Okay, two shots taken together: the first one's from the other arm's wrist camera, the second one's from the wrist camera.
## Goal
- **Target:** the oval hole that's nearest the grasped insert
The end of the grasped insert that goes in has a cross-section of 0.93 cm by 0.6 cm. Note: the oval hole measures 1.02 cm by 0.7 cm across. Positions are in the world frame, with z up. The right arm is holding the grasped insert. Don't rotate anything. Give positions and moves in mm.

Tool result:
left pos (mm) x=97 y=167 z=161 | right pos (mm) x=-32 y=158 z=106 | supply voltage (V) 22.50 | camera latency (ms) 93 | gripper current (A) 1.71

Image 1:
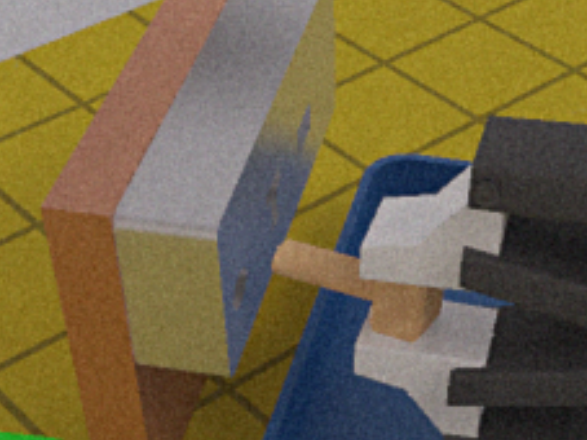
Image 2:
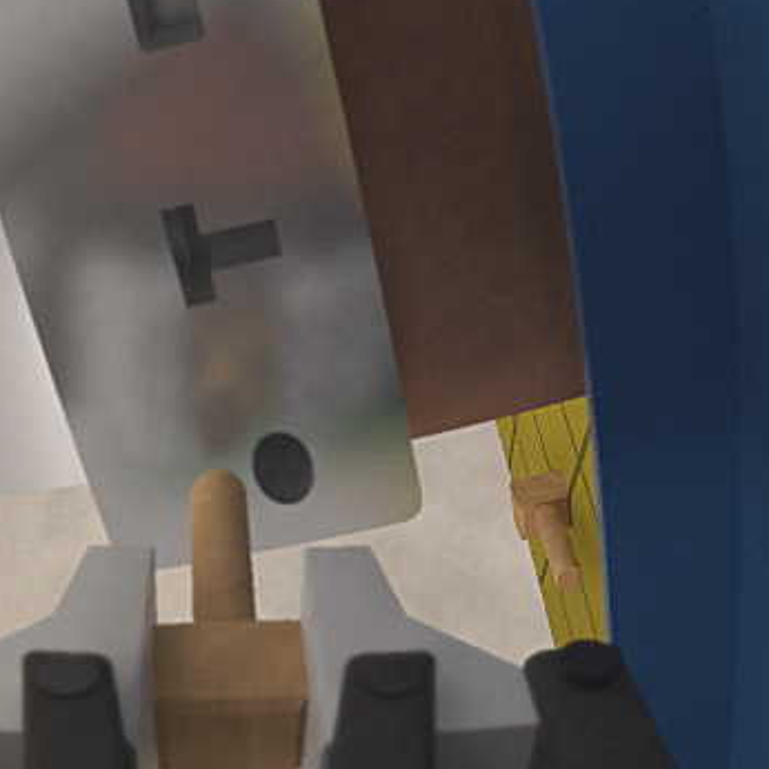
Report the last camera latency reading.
93 ms
